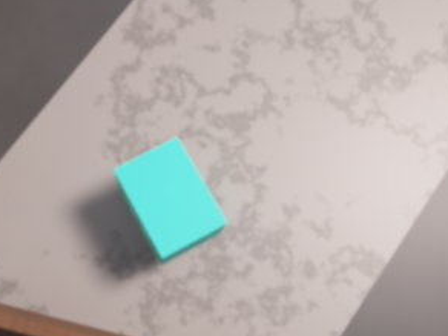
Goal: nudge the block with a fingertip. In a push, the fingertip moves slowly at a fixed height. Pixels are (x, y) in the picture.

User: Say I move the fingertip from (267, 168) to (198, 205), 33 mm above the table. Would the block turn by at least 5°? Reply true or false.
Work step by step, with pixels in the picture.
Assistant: In the picture, it goes mostly left.
The center of mass is at (168, 204). Projected to the push's height, it's at (169, 198).
The push's line passes below the center of mass.
Pushing left, below the center of mass, turns it clockwise.
Answer: true
